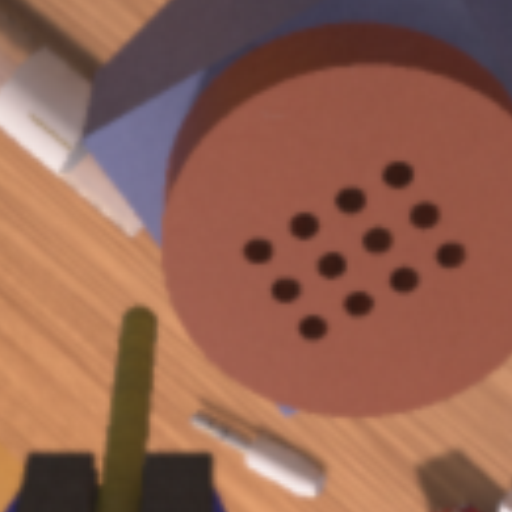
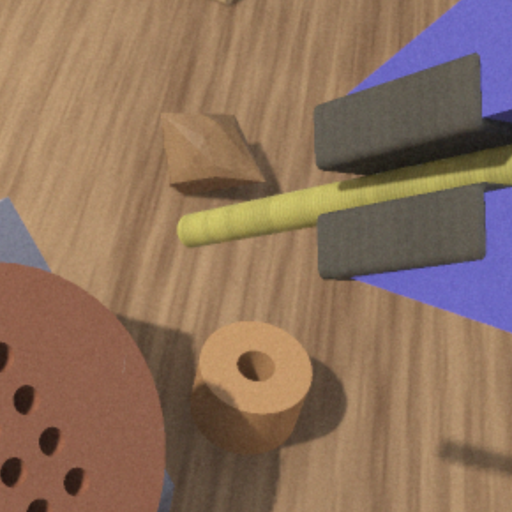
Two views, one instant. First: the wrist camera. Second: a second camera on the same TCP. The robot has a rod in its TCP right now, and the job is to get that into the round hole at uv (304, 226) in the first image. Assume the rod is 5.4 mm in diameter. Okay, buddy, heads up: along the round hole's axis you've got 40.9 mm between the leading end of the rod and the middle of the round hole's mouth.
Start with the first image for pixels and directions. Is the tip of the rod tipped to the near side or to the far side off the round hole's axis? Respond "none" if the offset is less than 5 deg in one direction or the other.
none
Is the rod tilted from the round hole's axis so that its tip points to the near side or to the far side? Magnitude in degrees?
Far side, 4 deg
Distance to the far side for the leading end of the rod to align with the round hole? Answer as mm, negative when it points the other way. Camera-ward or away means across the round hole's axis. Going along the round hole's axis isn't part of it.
+10.0
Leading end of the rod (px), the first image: (139, 321)
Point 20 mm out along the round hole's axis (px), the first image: (313, 291)
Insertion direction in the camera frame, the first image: [0.00, -0.31, 0.95]
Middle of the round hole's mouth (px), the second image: (26, 400)
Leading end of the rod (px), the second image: (190, 231)
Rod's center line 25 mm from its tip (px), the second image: (305, 208)
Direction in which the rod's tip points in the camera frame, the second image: [-0.61, 0.04, 0.79]
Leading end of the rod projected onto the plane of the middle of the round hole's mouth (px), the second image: (65, 257)
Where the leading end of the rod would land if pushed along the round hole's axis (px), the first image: (151, 181)
